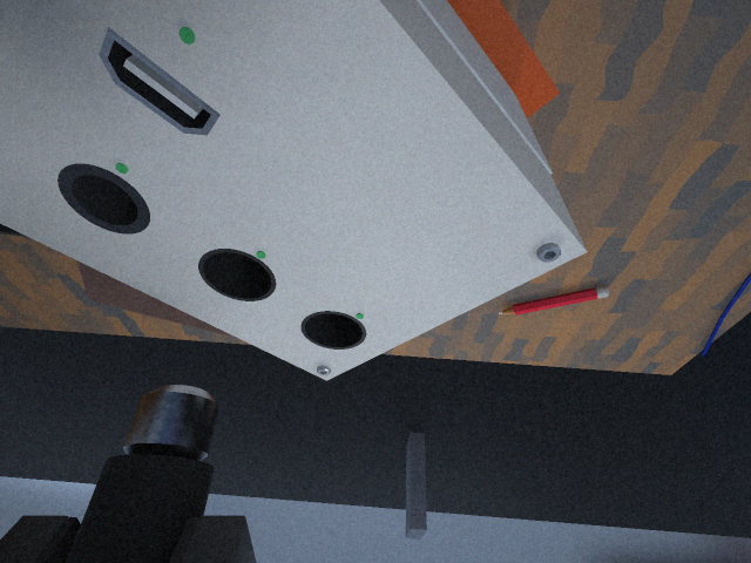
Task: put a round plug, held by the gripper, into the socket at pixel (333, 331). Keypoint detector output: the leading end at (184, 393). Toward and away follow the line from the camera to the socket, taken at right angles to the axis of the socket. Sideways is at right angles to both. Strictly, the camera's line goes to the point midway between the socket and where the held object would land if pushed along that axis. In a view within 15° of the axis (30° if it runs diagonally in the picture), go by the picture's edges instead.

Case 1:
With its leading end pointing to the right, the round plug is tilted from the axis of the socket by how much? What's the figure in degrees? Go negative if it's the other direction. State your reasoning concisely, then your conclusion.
Leading end at (184, 393)
20 mm back along its center line: (151, 501)
If it were straight, that would be at (138, 498)
The difference has a component of 11.9 px to the right
At about 5.96 px/mm, that's 11.9 / 5.96 = 2.0 mm
Its back end leans asin(2.0 / 20) = 6° that way, so its leading end points to the left
Answer: -6
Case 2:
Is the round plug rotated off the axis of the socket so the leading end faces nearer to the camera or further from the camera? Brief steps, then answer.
Leading end at (184, 393)
20 mm back along its center line: (151, 501)
If it were straight, that would be at (138, 498)
The difference has a component of 2.0 px further from the camera
At about 1.24 px/mm, that's 2.0 / 1.24 = 1.6 mm
Its back end leans asin(1.6 / 20) = 5° that way, so its leading end points nearer to the camera
Answer: nearer
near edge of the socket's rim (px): (341, 315)
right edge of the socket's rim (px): (360, 338)
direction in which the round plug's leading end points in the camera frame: [0.00, -0.81, 0.59]
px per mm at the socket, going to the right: 3.6
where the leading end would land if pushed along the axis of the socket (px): (224, 304)
